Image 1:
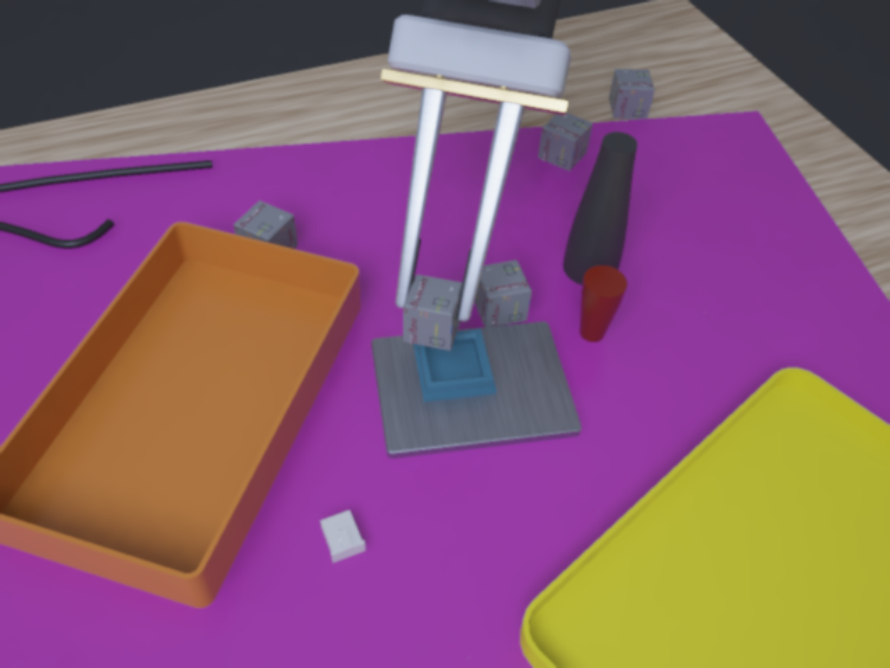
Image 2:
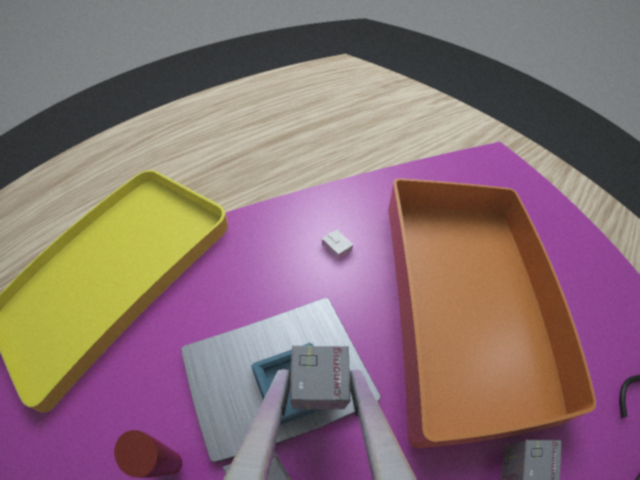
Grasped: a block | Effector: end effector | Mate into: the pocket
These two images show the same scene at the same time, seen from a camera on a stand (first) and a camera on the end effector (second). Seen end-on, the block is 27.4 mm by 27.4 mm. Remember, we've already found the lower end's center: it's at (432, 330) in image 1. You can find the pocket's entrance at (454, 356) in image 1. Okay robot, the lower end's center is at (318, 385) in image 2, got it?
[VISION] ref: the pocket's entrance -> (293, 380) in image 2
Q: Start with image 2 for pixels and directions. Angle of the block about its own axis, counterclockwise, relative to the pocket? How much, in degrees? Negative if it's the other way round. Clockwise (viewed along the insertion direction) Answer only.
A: -23.3
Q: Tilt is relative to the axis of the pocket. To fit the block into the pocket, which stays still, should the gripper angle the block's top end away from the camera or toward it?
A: Angle the top end 4.5 degrees away from the camera.
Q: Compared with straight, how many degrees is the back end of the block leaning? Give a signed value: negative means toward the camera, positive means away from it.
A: -4.5°
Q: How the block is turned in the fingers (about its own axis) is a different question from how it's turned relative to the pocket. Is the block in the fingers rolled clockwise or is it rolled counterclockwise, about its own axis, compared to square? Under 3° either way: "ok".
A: ok
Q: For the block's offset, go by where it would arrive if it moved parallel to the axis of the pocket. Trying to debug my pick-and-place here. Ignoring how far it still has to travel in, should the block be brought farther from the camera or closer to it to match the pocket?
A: Farther
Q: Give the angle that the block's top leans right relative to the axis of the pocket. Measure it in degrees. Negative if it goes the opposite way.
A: 1.2
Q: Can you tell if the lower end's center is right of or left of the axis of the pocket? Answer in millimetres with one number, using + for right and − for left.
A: 14
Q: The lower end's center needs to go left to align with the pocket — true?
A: Yes
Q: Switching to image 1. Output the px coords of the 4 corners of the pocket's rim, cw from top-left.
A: (426, 340), (474, 335), (483, 373), (434, 379)
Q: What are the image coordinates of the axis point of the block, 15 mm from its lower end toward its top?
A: (433, 311)
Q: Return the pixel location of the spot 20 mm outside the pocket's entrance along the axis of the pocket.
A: (456, 334)
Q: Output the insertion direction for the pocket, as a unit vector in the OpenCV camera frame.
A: [-0.04, 0.65, 0.76]
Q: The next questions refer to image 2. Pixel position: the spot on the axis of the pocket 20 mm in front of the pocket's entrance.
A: (290, 369)
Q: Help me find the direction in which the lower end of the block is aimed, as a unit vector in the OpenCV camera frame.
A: [-0.03, 0.61, 0.79]
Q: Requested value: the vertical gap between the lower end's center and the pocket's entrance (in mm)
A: 11
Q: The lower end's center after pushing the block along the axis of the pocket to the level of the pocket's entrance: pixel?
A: (318, 390)
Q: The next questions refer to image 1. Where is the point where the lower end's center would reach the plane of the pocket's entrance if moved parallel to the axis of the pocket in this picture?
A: (432, 343)
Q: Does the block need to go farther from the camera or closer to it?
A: Closer to the camera, by 9 mm.
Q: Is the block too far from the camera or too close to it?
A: Too far from the camera, by 9 mm.
